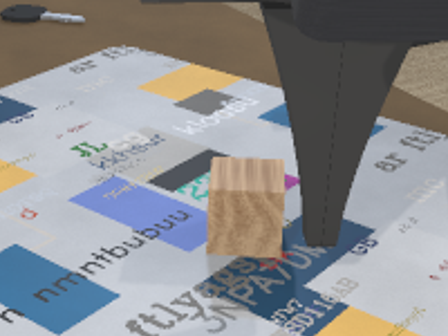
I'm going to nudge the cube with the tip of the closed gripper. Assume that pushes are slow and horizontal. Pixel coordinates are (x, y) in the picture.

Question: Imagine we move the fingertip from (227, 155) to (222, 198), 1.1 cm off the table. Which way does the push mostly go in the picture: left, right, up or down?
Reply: down

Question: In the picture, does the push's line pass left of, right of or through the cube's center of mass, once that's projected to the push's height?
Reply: Left of it

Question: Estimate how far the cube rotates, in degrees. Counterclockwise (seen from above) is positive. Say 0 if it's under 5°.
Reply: 11
